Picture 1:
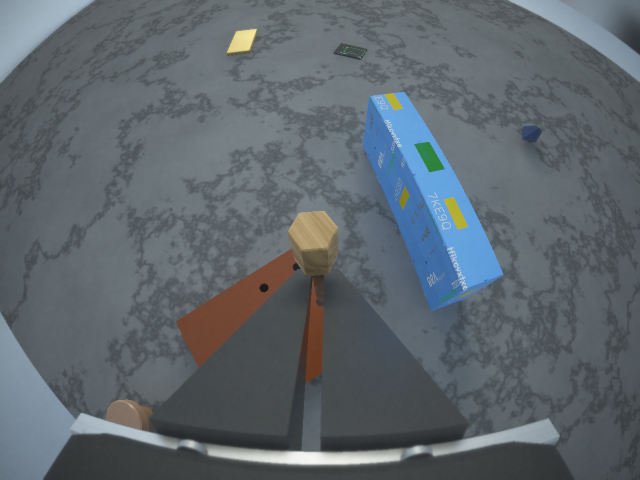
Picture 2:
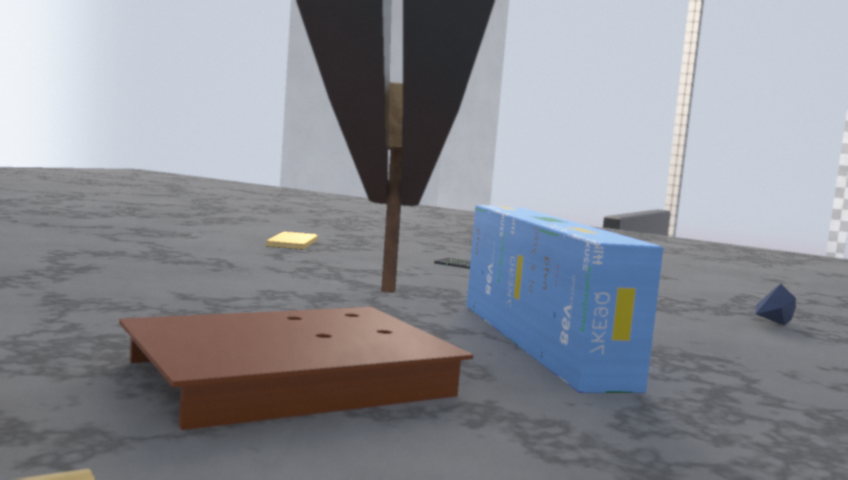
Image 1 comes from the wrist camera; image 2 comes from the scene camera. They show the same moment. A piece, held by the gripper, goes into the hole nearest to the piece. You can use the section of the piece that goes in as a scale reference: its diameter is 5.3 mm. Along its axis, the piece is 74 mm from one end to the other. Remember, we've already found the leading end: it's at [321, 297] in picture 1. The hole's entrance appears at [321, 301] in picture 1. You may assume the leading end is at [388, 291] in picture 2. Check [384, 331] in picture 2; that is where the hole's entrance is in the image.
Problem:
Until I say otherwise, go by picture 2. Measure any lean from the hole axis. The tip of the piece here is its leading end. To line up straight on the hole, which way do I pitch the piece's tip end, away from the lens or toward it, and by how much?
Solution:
Away from the lens, 4°
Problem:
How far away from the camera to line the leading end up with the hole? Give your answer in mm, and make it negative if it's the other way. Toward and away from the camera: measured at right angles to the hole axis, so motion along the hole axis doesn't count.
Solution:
0.7
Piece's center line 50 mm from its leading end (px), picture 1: [316, 259]
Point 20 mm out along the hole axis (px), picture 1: [320, 293]
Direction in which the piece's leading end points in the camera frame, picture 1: [0.03, 0.44, 0.90]
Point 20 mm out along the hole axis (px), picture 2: [388, 277]
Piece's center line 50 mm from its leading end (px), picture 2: [397, 152]
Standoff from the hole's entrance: 14.9 mm
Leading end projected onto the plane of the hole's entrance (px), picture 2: [385, 332]
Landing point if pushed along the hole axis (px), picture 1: [321, 303]
